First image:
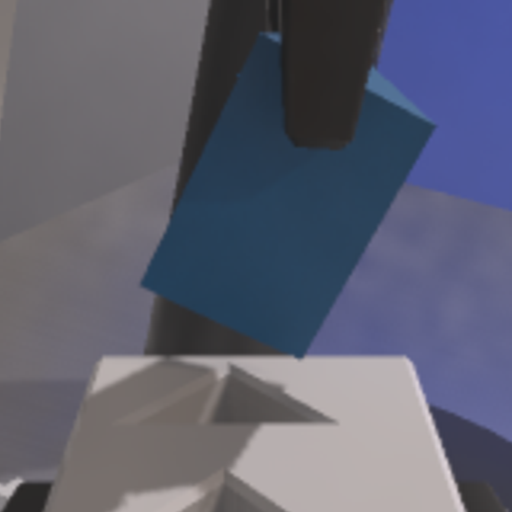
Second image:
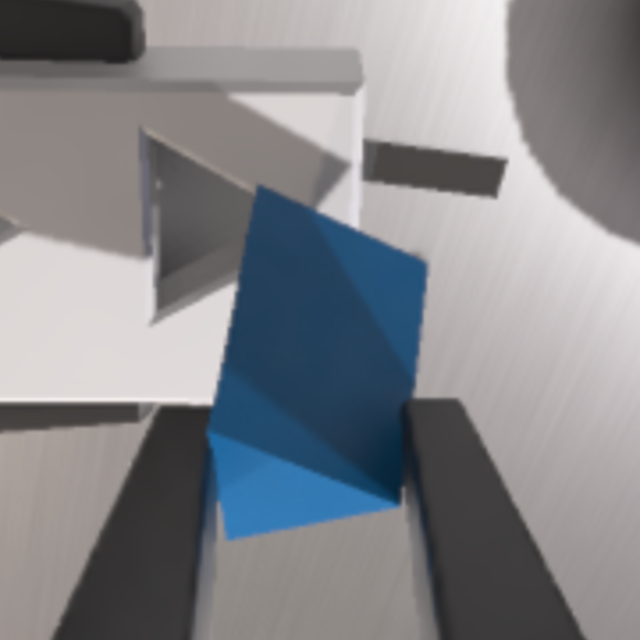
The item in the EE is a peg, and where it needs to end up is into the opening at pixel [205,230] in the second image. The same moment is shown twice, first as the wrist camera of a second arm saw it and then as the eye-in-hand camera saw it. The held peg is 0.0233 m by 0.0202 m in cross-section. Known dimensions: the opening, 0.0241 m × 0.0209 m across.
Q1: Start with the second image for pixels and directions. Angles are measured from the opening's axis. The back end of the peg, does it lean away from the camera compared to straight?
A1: Yes
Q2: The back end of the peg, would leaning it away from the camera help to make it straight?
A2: No
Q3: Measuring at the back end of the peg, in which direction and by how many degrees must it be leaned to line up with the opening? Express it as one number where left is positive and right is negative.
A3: -7°
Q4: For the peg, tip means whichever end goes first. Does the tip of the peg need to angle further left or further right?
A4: Further left
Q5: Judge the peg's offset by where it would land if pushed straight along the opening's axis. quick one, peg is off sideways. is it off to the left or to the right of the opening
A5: to the right
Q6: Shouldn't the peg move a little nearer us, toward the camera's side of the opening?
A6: No
